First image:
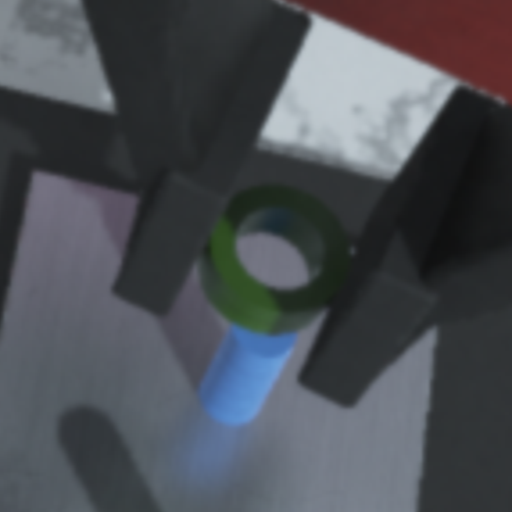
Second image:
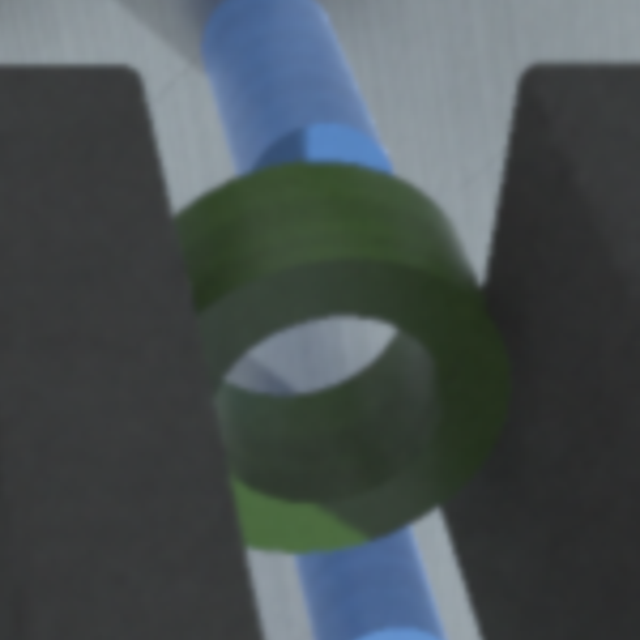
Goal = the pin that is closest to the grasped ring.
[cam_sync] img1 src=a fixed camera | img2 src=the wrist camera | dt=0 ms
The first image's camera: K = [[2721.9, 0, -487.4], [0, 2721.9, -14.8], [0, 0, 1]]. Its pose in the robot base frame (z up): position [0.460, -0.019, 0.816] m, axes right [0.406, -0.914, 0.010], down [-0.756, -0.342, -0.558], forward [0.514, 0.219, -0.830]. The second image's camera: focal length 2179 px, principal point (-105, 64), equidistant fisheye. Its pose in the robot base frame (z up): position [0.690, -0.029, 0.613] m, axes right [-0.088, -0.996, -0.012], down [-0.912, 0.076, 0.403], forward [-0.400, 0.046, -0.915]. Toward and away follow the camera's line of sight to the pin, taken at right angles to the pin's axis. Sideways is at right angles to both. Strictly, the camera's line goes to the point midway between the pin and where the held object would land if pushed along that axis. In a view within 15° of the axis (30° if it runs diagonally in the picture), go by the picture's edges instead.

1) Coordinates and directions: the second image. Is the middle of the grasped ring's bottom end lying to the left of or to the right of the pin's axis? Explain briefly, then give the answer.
Leading end at (297, 306), pin at (320, 193)
Gap along the axis ≈ 11.7 mm
Pushed straight on, it lands at (262, 190)
Its miss has a component of 54.4 px to the left
Scale that way ≈ 19.69 px/mm
Offset = 54.4 / 19.69 = 2.8 mm
=> Left
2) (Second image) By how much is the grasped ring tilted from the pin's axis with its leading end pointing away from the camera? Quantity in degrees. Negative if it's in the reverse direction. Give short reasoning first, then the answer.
If it were straight, the grasped ring would be seen about 32° from end-on
It's seen about 38° from end-on
Its tail end leans 38 - 32 = 6° further from the camera, so its leading end points nearer to the camera
=> -6
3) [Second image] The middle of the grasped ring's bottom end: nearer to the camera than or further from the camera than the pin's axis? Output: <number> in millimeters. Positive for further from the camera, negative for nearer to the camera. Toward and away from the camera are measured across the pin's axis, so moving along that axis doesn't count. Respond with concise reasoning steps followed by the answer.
The second image: leading end at (297, 306), pin at (320, 193)
The first image: leading end at (264, 272), pin at (264, 329)
Let g be the gap along the axis, d the offset away from the second image's camera, and s the offset to the right in the second image
s ≈ -2.8 mm
In the second image it looks 4.5 mm out along the axis: 0.48 g + 0.87 d + 0.02 s = 4.5
In the first image it looks 6.0 mm out along the axis: 0.51 g - 0.78 d + 0.35 s = 6.0
Solving: g = 11.8 mm, d = -1.3 mm
=> -1.3
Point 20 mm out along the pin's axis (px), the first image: (305, 252)
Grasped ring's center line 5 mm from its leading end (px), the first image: (274, 257)
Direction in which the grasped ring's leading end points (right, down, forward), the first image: [0.02, 0.47, 0.88]
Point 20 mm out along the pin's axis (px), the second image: (394, 406)
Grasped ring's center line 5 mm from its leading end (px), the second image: (316, 373)
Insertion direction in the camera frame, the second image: [0.01, -0.40, 0.92]
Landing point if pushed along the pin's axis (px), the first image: (242, 317)
